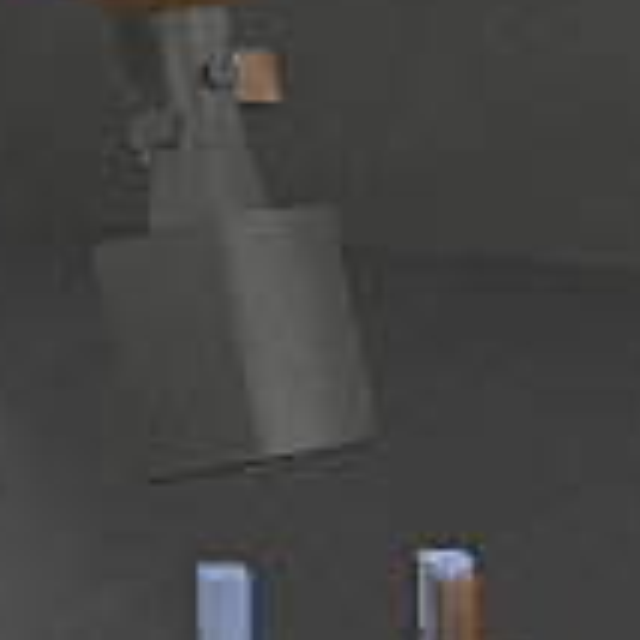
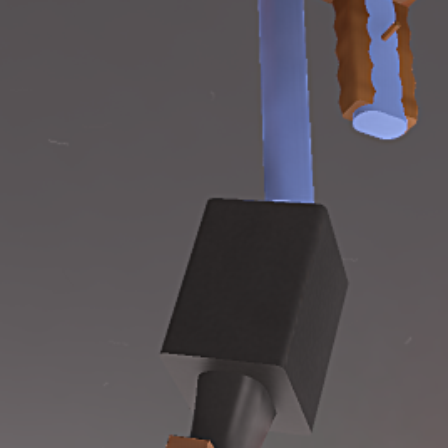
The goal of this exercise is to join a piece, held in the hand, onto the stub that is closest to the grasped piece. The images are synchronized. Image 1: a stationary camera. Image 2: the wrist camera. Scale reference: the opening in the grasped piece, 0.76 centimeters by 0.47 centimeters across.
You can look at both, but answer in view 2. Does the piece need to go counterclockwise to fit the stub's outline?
Yes
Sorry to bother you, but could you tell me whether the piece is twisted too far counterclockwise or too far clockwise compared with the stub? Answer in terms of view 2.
Clockwise
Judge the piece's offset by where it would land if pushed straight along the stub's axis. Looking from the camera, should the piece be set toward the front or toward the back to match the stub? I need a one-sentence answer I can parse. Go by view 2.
It should be set toward the back.
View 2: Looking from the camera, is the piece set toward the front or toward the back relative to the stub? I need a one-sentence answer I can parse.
It is set toward the front.
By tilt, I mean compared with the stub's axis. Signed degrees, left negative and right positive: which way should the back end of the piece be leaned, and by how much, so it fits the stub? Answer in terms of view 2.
+15°
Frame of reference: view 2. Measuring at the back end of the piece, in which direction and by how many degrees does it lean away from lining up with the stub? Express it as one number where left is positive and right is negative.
+15°
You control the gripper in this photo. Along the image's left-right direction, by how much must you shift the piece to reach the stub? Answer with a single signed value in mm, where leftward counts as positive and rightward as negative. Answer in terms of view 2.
-1.4 mm
